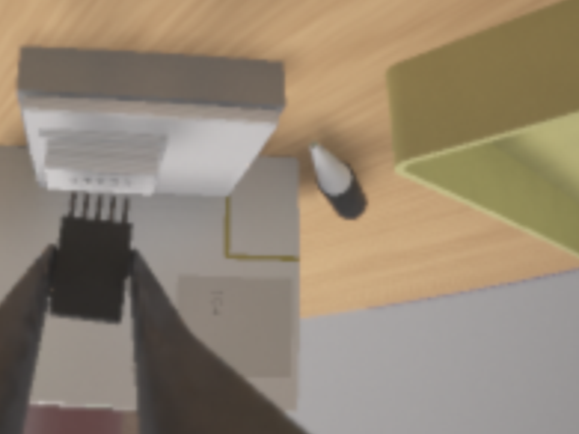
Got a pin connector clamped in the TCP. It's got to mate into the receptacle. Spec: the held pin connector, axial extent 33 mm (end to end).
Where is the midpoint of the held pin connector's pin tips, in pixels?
(100, 196)
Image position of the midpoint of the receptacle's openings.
(100, 182)
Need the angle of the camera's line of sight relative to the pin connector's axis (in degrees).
74.6°
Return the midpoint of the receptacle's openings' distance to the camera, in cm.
18.8 cm
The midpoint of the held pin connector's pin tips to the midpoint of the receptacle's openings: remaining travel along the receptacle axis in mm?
4.0 mm
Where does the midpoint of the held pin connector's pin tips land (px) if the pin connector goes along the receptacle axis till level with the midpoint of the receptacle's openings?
(101, 182)
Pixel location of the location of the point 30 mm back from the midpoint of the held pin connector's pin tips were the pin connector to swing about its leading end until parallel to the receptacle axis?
(94, 309)
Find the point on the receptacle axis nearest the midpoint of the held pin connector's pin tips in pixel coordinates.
(100, 196)
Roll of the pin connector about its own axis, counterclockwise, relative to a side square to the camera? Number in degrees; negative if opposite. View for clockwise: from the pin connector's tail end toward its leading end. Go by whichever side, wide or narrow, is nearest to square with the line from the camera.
0.7
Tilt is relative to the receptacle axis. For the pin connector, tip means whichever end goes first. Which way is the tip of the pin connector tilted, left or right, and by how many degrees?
Right, 3.8 degrees
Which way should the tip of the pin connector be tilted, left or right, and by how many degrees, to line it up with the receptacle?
Left, 3.8 degrees
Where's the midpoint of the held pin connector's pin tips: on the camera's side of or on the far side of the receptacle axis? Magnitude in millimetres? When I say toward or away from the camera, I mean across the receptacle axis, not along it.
Can't tell exactly from this view: somewhere between 7.0 mm to the camera's side and 5.0 mm to the far side. A closer look or another angle would help.
